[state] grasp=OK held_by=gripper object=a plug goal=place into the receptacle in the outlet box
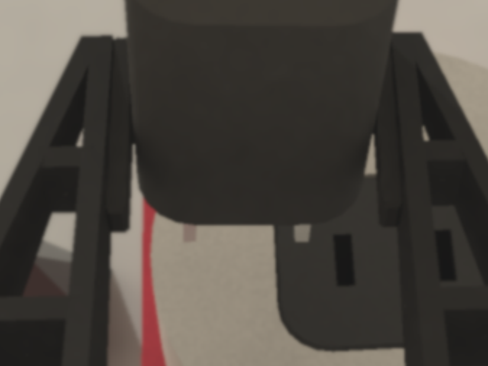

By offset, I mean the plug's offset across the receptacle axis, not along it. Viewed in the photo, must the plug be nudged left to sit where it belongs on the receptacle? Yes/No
No

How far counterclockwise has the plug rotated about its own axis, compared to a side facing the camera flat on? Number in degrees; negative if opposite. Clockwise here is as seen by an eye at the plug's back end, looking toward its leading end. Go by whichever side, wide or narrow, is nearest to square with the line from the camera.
+3

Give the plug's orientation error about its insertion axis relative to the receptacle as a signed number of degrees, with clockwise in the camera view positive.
2°

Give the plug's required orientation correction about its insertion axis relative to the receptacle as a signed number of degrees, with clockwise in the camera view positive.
-2°

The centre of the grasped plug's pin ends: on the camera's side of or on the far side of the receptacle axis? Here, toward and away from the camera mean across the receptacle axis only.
Camera's side

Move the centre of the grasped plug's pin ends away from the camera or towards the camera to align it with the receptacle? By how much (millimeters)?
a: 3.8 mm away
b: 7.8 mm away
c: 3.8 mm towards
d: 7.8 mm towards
a

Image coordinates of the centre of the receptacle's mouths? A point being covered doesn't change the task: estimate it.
(394, 257)

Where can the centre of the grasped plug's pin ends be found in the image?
(245, 218)

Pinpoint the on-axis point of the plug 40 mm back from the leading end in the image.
(257, 19)

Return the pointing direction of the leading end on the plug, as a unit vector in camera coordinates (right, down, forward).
[-0.09, 0.56, 0.83]

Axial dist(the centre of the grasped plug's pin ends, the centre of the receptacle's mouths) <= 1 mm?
No

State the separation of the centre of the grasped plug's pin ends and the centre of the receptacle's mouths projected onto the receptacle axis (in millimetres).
15.3 mm

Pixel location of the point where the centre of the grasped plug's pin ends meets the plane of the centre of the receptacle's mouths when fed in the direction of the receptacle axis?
(246, 274)

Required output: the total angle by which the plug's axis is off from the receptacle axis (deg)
2°
